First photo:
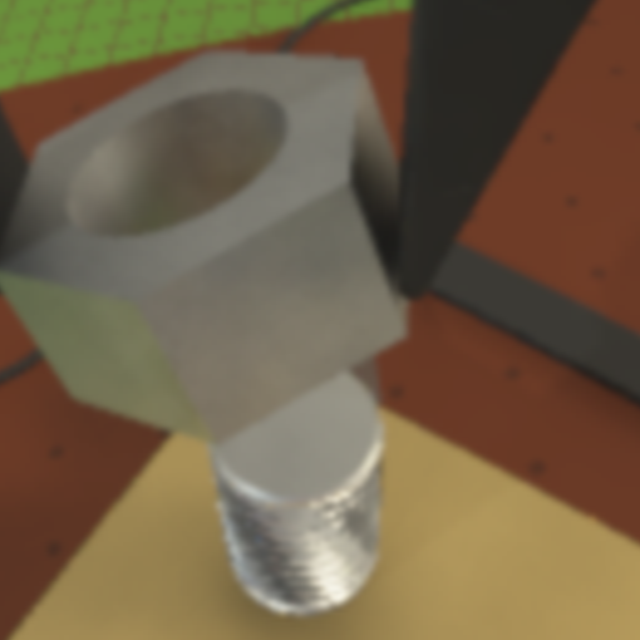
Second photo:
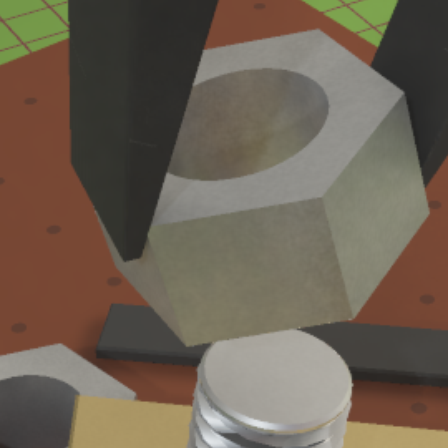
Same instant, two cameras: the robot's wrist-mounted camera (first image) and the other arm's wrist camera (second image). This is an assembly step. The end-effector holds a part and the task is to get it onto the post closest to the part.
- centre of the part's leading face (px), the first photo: (244, 299)
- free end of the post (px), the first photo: (295, 425)
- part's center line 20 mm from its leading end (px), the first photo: (176, 161)
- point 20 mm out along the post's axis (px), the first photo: (289, 334)
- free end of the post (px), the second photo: (276, 373)
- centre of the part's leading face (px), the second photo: (271, 242)
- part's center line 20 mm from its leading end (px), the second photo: (237, 124)
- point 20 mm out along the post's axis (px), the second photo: (295, 270)
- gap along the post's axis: 26 mm
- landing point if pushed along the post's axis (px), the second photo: (248, 381)
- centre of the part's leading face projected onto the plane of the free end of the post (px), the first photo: (258, 424)
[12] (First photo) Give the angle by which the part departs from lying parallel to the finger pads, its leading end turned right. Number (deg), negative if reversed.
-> 18
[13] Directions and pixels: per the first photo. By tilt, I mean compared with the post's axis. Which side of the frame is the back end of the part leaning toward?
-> Left
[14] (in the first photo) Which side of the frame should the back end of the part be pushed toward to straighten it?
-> Right
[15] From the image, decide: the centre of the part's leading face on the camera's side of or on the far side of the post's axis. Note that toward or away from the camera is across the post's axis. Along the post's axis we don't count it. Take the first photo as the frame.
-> far side
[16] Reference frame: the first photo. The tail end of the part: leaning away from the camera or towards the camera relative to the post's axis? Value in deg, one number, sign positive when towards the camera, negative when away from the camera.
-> -12
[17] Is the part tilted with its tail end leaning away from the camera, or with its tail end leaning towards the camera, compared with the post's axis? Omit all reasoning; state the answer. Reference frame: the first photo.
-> away
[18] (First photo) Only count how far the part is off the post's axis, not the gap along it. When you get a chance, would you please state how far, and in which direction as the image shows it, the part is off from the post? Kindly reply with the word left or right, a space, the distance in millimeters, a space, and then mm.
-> left 5 mm
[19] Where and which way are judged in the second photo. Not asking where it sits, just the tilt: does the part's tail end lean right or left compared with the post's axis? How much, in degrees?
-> left, 20 degrees
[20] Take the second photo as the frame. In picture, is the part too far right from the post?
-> No
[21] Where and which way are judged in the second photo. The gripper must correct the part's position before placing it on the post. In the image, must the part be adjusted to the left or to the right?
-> To the right
